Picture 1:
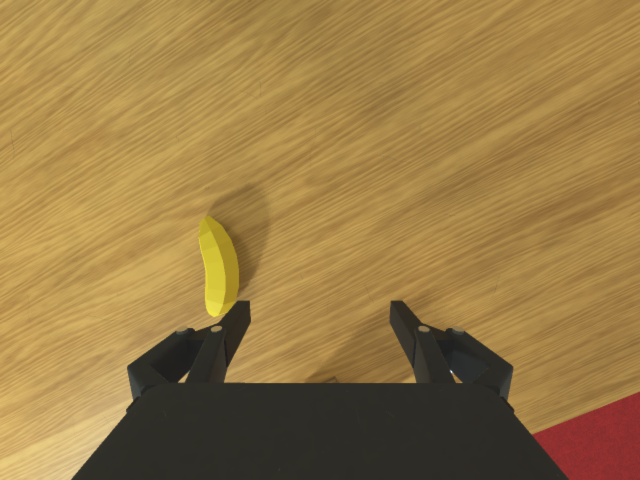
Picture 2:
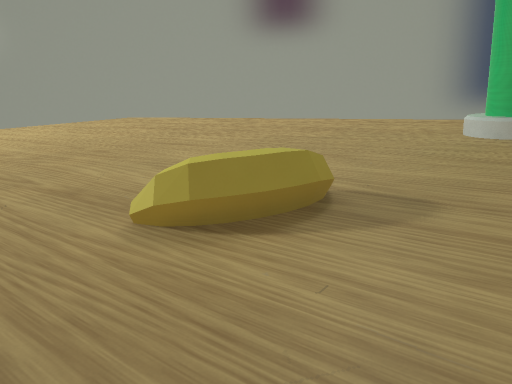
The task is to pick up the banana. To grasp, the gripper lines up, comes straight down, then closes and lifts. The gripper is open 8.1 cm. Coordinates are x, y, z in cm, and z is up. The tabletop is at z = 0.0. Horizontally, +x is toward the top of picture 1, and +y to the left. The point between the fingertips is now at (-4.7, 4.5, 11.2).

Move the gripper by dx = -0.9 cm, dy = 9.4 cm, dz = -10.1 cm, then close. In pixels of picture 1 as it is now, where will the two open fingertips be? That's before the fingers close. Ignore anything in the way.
(181, 268) and (265, 268)

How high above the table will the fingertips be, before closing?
1.1 cm

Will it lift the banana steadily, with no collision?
Yes
